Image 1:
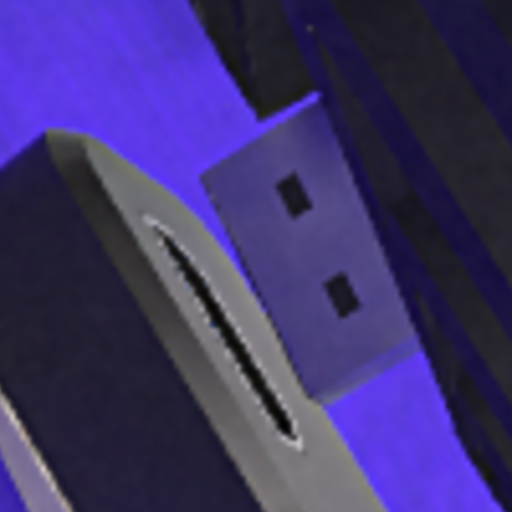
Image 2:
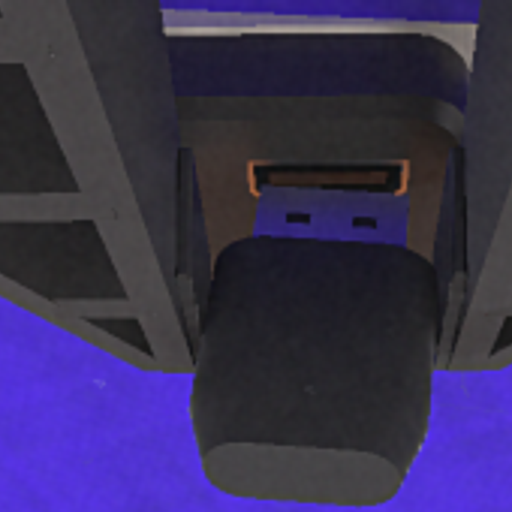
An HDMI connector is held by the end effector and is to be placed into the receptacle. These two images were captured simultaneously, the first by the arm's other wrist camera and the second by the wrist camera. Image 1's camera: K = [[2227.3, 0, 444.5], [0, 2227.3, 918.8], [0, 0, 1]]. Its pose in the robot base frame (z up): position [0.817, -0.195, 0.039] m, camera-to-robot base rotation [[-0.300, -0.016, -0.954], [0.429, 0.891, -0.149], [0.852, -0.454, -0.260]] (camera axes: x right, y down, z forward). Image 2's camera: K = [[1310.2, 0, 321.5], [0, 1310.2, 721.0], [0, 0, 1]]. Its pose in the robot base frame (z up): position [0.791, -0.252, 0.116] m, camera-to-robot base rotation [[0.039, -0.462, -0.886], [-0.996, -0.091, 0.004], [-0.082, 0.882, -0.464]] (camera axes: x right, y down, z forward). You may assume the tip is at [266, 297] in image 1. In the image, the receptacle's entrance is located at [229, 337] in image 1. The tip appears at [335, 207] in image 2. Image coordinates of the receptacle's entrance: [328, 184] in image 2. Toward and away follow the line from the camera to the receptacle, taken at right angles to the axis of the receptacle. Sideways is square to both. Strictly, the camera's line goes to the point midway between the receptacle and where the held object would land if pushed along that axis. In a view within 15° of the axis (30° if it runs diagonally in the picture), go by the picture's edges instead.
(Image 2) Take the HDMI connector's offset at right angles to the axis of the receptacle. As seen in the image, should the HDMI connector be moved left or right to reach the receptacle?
Left
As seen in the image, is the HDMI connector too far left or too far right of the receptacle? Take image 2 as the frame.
Too far right
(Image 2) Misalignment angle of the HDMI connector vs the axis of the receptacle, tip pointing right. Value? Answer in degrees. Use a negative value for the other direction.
+6
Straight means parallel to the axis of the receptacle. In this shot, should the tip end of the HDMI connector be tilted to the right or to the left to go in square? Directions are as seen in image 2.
It should be tilted to the left.
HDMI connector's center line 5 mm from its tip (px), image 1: [342, 249]
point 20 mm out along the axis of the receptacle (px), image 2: [329, 340]
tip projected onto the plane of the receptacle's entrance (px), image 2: [335, 186]
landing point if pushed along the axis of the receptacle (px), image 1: [224, 328]
